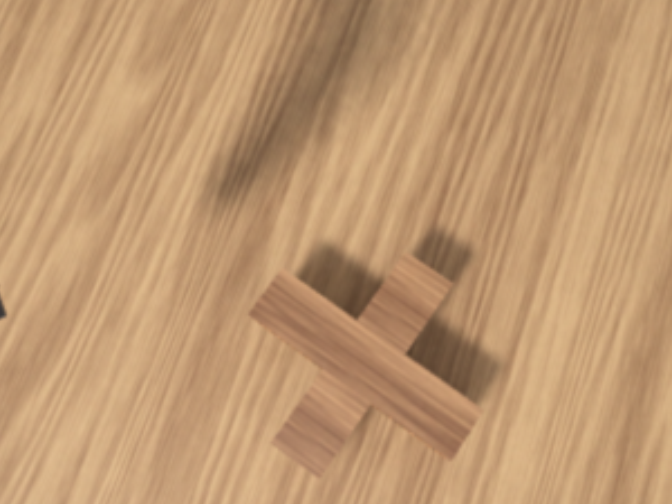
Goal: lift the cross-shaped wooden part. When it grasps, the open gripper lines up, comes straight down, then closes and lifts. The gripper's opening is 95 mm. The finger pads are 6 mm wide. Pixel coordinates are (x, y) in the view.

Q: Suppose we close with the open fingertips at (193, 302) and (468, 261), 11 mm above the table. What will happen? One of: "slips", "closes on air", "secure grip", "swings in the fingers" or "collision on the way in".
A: slips
